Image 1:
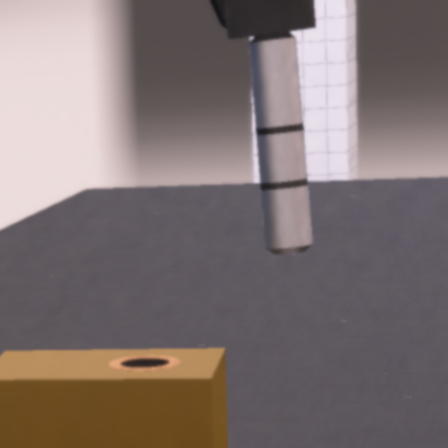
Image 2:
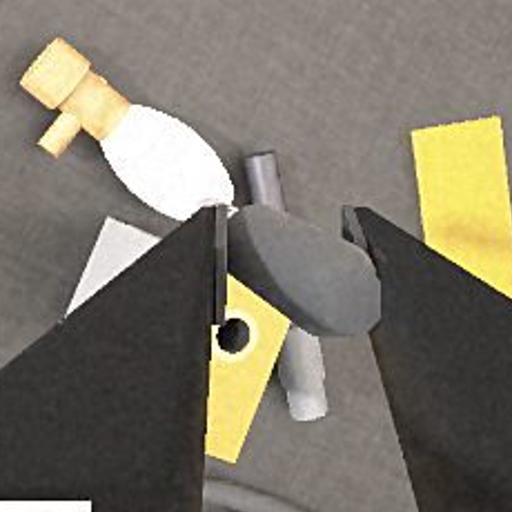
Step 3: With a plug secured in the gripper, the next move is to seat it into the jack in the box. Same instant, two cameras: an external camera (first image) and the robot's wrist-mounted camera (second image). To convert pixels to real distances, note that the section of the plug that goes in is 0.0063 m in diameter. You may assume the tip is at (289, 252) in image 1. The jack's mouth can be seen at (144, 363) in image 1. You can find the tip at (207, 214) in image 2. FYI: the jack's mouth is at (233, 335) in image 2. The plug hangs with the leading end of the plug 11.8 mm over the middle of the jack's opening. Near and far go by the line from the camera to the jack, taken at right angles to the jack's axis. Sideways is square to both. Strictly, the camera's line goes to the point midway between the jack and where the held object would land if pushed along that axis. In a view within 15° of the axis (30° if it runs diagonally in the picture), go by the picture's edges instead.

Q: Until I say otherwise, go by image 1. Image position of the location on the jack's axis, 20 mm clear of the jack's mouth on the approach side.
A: (139, 215)

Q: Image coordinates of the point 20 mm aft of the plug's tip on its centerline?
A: (277, 107)

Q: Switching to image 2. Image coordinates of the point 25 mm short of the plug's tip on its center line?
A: (248, 238)

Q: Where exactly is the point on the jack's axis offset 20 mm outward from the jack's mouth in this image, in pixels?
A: (273, 360)

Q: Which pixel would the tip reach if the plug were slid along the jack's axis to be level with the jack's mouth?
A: (187, 207)

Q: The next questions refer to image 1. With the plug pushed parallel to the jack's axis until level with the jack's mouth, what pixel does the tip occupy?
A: (291, 335)

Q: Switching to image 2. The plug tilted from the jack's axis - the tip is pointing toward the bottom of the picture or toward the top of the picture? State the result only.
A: up

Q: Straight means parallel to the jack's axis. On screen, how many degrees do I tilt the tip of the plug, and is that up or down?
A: 4°, down

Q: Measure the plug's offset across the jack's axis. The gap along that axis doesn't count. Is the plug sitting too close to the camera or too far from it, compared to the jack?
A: Too close

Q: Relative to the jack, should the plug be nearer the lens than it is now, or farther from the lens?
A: Farther

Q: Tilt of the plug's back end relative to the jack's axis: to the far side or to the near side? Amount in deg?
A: 3° to the near side

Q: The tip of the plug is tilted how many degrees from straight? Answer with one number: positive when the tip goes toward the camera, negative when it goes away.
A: -3°

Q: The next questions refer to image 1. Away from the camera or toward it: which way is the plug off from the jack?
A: away

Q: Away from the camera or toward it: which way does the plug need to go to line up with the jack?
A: toward

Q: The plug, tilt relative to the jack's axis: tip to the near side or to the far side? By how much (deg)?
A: 3° to the near side

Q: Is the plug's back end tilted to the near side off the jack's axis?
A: no
